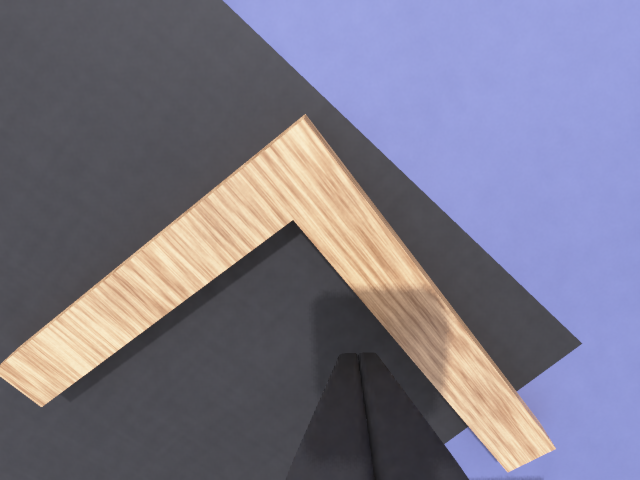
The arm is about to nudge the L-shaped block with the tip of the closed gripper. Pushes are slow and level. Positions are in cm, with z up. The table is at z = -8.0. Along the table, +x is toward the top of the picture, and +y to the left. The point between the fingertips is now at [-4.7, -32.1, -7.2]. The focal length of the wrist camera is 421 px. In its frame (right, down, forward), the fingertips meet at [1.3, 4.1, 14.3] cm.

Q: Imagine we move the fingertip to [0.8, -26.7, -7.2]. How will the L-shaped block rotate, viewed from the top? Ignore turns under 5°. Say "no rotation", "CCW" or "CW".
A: no rotation

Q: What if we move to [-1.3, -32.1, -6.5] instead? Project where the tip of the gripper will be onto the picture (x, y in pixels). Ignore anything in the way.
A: [363, 281]

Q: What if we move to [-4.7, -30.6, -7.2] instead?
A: [312, 362]
